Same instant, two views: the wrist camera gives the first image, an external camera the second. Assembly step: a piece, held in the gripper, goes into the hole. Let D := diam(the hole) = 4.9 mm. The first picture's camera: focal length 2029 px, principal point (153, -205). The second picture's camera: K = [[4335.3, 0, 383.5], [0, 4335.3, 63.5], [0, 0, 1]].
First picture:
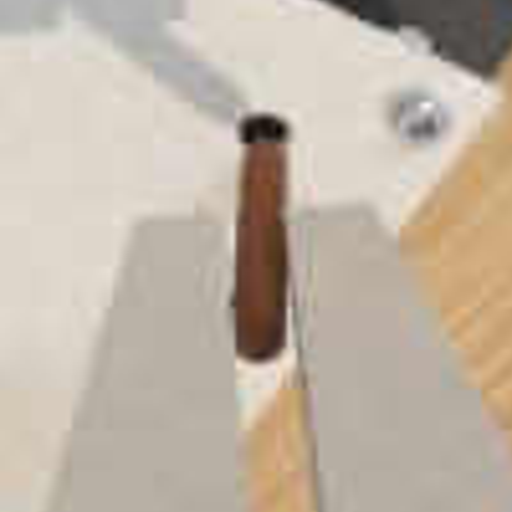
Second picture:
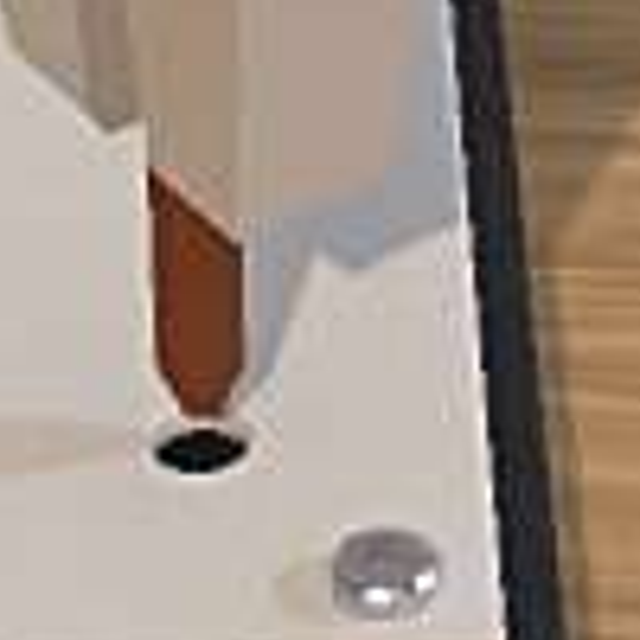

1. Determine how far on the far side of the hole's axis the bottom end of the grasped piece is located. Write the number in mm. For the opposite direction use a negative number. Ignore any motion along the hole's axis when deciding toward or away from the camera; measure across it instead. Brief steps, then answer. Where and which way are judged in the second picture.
The second picture: tip at (201, 408), hole at (199, 437)
The first picture: tip at (265, 147), hole at (263, 138)
Let g be the gap along the axis, d the offset away from the second picture's camera, and s the offset to the right in the second picture
s ≈ 0.2 mm
In the second picture it looks 1.4 mm out along the axis: 0.76 g + 0.65 d = 1.4
In the first picture it looks 0.9 mm out along the axis: 0.6 g - 0.45 d - 0.66 s = 0.9
Solving: g = 1.8 mm, d = 0.1 mm
=> +0.1
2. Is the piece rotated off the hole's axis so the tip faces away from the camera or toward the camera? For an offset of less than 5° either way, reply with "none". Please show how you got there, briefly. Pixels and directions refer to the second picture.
Tip at (201, 408)
10 mm back along its center line: (195, 233)
If it were straight, that would be at (191, 247)
The difference has a component of 15.5 px away from the camera
At about 12.8 px/mm, that's 15.5 / 12.8 = 1.2 mm
Its back end leans asin(1.2 / 10) = 7° that way, so its tip points toward the camera
=> Toward
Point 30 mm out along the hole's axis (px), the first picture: (291, 371)
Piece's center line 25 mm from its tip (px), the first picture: (258, 319)
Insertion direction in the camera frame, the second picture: [0.03, 0.81, 0.58]
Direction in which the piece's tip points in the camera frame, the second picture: [0.01, 0.88, 0.48]
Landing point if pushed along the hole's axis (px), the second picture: (203, 436)
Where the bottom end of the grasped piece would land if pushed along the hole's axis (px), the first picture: (264, 136)
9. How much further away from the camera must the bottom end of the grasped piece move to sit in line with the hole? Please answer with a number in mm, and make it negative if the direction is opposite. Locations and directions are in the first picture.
+0.2
